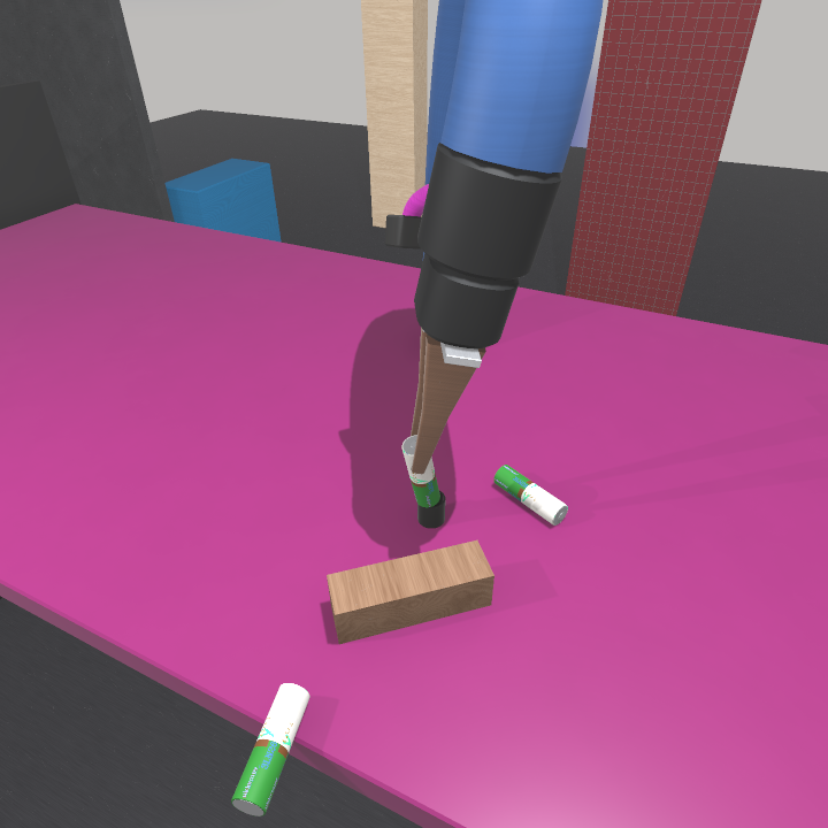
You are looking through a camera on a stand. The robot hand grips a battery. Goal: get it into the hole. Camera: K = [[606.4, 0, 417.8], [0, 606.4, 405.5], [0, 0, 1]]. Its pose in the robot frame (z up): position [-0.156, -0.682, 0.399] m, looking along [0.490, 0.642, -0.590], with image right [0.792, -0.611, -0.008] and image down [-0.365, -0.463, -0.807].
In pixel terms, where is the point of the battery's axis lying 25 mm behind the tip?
x=423, y=479
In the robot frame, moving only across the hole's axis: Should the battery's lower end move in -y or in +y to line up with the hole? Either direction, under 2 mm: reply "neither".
neither
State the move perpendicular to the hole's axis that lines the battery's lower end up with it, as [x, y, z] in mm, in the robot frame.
[4.0, 0.4, 0.0]
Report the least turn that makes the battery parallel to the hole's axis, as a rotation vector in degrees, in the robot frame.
[-2, 13, 0]
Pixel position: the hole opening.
x=431, y=497
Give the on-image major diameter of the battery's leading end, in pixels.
24
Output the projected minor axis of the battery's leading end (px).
20
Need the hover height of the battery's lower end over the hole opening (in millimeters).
3
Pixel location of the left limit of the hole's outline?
x=419, y=497
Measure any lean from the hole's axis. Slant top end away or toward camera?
away
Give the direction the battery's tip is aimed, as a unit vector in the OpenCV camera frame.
[0.16, 0.69, 0.71]
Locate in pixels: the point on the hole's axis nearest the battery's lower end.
x=431, y=495
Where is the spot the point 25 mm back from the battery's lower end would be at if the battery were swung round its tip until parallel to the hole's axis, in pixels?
x=428, y=475
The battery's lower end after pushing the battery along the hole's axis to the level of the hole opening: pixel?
x=428, y=500
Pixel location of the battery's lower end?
x=428, y=497
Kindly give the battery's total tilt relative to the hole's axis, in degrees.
13.0
